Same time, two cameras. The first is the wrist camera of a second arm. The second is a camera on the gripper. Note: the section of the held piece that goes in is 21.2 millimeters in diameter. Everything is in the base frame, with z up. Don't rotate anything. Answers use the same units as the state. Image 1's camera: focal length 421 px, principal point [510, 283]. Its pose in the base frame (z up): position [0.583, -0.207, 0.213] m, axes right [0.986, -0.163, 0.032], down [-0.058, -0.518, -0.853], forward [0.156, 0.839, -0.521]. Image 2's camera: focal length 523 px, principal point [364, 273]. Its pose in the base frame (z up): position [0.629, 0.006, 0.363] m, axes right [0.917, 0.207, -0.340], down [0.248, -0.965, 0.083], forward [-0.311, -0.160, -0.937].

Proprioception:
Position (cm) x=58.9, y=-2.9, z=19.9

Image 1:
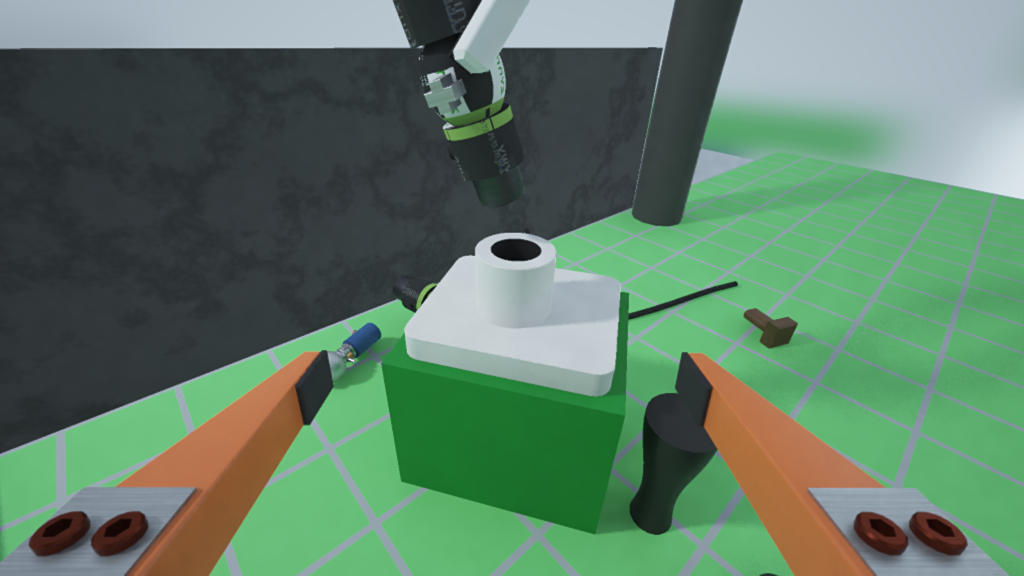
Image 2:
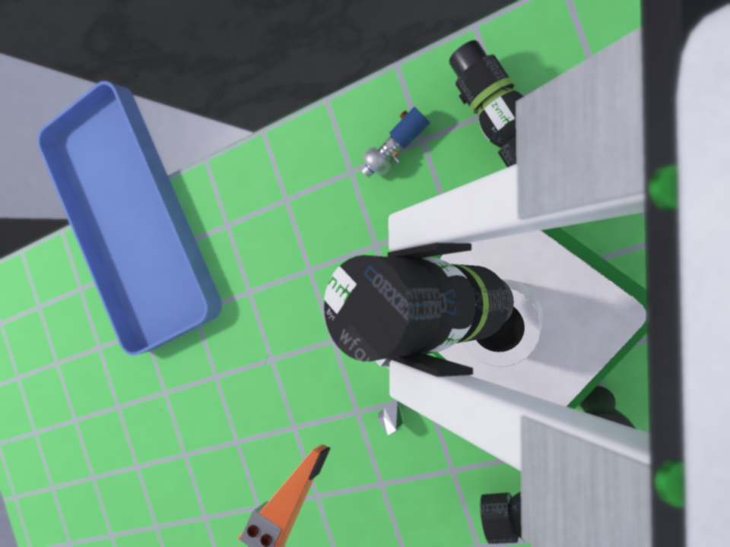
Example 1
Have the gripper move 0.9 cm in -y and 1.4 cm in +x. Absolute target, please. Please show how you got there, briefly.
Now at x=58.9, y=-2.9, z=19.9
Move by x=1.4, y=-0.9, z=0.0
x: 58.9 + 1.4 = 60.3
y: -2.9 - 0.9 = -3.8
z: 19.9 + 0.0 = 19.9
Answer: x=60.3, y=-3.8, z=19.9
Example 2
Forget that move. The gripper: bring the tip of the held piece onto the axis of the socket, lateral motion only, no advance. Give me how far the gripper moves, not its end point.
x=0.4, y=-1.3, z=0.0
